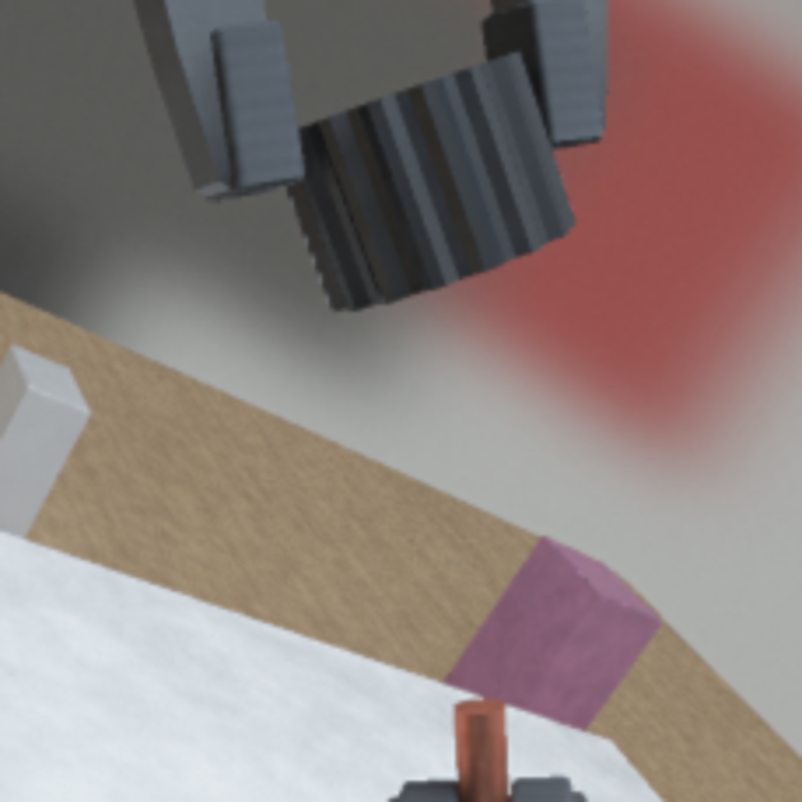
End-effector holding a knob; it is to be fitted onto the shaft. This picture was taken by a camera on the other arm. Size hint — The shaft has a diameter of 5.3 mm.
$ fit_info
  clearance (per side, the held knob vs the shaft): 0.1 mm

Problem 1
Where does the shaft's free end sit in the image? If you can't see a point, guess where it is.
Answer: (479, 706)
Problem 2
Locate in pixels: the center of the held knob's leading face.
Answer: (452, 264)
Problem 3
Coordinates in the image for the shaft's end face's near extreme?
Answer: (479, 714)
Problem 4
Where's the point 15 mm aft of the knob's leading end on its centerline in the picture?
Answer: (400, 115)
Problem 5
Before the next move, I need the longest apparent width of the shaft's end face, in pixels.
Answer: 53 px
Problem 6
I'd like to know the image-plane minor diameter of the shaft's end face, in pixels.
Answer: 16 px
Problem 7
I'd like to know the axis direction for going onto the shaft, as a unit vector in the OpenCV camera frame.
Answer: [0.03, 0.96, 0.28]
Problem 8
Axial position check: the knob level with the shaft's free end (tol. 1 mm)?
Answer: No
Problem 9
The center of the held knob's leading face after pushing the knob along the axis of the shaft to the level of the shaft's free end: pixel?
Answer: (471, 710)
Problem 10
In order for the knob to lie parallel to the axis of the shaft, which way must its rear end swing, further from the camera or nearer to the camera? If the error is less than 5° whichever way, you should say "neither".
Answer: Further
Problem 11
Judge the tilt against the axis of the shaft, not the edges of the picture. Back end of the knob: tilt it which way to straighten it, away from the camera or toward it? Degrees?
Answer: Away from the camera, 9°
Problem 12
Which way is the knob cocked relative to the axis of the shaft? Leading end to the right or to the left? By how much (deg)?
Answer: Right, 17°
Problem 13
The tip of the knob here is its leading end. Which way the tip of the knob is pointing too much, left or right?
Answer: It points too much to the right.
